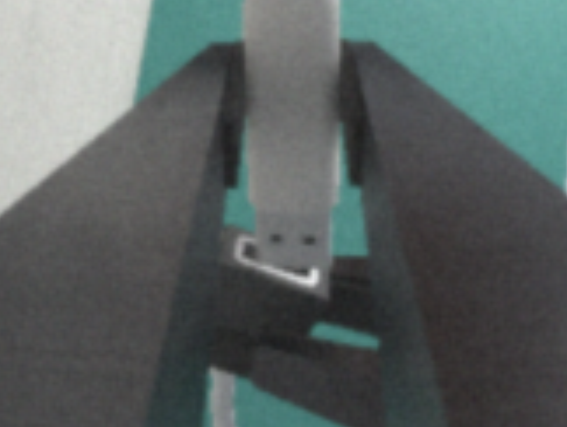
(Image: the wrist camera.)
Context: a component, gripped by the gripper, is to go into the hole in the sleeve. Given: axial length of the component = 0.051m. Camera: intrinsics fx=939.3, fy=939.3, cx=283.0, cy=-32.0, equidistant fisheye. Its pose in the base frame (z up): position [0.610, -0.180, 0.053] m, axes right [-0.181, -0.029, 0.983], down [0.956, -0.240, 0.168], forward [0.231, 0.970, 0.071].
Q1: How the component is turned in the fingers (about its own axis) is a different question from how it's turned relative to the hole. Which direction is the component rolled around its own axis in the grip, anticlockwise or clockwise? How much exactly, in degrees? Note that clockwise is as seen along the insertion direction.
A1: clockwise, 6°
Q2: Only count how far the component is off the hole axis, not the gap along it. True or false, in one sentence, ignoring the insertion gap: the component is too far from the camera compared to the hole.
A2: False, it is not too far from the camera.
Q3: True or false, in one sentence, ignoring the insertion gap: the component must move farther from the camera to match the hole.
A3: True, it must move farther from the camera.
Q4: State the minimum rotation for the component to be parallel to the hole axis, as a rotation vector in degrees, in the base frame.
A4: [-2, 21, 7]
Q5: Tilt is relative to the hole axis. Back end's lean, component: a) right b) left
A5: b
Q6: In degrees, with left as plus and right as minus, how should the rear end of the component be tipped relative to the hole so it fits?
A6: -22°
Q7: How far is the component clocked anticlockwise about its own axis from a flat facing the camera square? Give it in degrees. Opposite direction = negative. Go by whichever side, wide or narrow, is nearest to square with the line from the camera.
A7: -6
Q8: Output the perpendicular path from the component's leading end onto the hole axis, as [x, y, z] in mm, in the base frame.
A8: [-0.8, 3.8, -1.7]
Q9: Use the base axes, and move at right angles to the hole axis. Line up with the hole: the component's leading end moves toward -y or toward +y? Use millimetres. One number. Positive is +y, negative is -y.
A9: 4
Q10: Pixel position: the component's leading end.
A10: (294, 261)
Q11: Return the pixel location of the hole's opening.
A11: (276, 260)
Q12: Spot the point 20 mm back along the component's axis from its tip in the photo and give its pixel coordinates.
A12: (293, 155)
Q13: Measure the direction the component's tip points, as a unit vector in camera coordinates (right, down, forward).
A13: [0.01, 0.97, 0.26]
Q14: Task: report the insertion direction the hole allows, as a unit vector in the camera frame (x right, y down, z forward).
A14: [-0.35, 0.87, 0.34]
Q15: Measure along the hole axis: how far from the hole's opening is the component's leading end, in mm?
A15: 4 mm
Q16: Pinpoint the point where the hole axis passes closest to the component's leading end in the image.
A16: (284, 244)
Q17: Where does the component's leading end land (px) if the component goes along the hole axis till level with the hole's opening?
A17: (286, 277)
